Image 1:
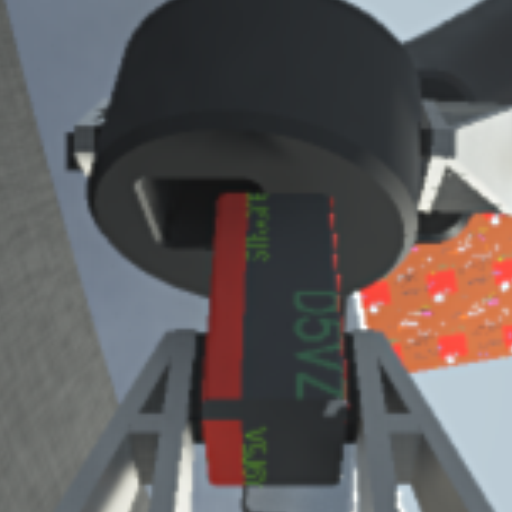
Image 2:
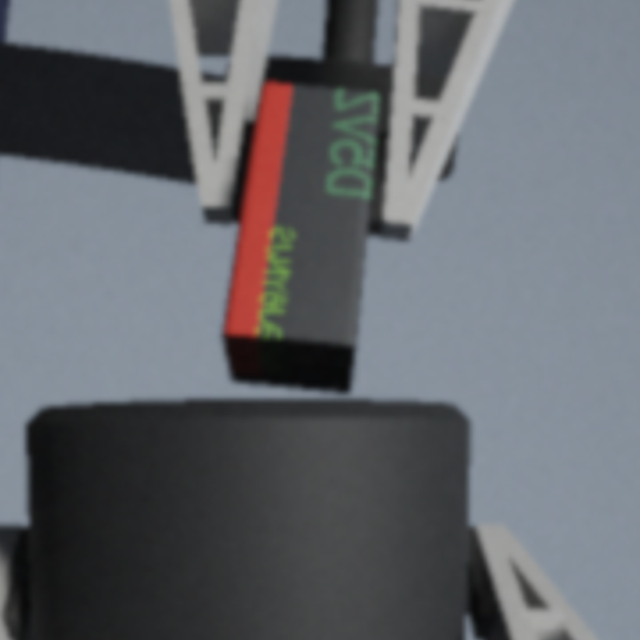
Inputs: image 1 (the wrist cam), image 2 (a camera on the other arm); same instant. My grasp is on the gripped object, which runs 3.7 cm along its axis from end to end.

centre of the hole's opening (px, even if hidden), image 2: (198, 405)
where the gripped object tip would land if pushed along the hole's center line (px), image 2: (289, 405)
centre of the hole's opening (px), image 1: (206, 216)
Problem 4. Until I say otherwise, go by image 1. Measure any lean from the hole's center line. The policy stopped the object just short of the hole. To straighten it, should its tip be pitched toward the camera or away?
Its tip should be pitched toward the camera.
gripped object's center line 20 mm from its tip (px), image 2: (307, 223)
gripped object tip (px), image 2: (289, 365)
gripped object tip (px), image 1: (274, 239)
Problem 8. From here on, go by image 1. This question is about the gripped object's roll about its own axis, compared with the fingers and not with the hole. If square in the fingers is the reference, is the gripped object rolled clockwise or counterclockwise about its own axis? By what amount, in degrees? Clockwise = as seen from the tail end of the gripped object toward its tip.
0°
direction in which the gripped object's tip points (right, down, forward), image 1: [-0.01, -0.73, 0.69]
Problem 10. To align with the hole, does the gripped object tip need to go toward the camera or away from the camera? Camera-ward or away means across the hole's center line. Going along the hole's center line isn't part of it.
away
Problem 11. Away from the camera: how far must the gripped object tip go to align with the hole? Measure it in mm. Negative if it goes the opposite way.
4.1
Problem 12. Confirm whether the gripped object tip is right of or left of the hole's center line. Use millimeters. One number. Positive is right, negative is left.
10.1
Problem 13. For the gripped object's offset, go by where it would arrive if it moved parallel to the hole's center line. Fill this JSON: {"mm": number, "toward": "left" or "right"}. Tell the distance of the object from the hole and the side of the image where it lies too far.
{"mm": 10.1, "toward": "right"}
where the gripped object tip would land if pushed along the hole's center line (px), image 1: (278, 211)
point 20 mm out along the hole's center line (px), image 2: (197, 237)
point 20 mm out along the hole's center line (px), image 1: (184, 338)
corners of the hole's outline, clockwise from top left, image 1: (136, 180), (257, 181), (270, 249), (162, 246)
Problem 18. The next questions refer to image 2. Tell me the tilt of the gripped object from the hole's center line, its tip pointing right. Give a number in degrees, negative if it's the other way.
-8
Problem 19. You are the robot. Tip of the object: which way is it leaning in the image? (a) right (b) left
b
